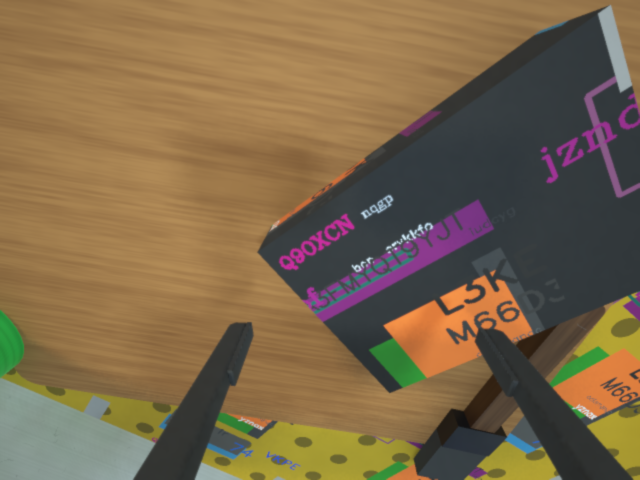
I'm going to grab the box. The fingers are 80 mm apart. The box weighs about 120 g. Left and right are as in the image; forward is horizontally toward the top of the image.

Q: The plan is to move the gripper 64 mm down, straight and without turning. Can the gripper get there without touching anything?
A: No
